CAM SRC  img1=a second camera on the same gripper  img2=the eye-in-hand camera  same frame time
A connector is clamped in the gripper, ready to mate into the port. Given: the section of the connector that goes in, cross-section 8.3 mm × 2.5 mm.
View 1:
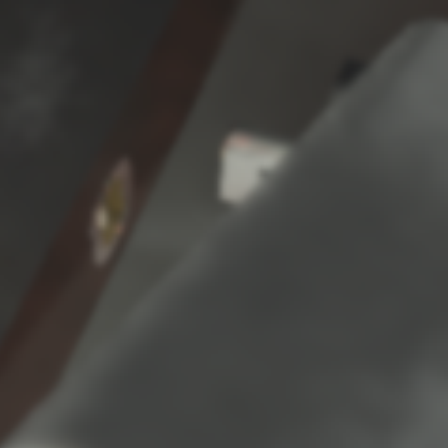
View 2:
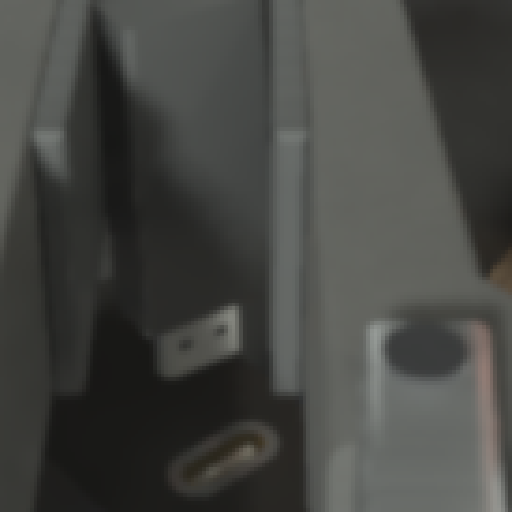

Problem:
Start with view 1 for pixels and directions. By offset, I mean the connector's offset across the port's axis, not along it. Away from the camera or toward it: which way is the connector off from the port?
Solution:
away
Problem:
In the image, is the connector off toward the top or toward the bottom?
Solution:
Top
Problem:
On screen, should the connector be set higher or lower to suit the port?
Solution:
lower
